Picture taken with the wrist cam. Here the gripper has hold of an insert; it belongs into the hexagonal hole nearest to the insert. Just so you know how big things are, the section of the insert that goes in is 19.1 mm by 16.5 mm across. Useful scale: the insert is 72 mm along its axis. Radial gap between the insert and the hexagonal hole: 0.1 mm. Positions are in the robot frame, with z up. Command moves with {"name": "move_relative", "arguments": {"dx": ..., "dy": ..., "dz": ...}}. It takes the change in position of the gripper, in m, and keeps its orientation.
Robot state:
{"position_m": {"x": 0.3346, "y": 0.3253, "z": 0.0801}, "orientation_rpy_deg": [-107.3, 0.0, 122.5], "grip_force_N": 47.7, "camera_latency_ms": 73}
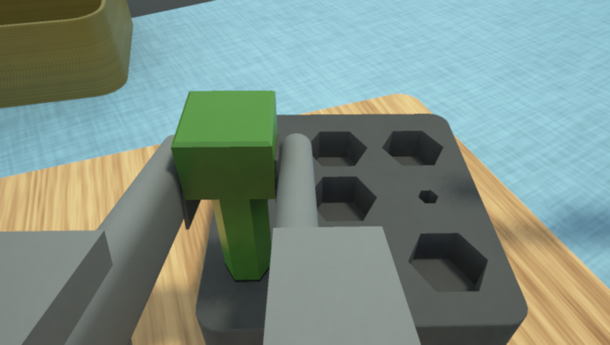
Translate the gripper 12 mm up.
{"name": "move_relative", "arguments": {"dx": 0.0000, "dy": 0.0000, "dz": 0.0120}}
